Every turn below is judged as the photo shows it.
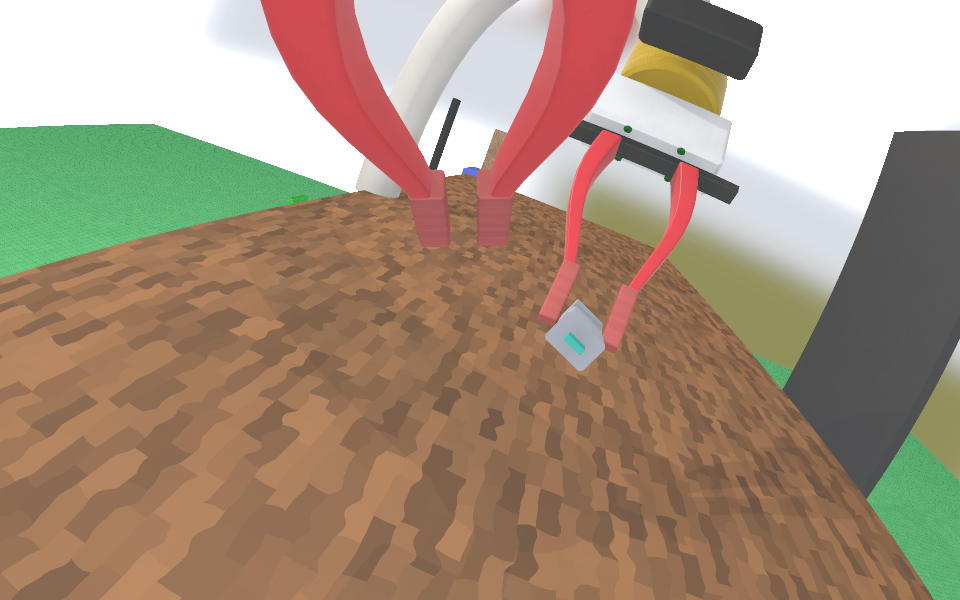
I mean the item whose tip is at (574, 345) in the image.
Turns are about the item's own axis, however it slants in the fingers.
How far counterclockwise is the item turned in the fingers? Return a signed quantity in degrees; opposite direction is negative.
-21
